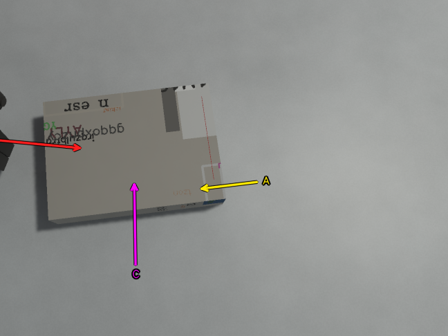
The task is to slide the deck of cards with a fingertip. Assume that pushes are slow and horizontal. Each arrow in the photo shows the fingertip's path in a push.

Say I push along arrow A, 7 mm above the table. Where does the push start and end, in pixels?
From (256, 182) to (201, 188)

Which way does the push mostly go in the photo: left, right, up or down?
left

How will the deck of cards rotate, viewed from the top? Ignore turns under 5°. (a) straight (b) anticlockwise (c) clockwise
c
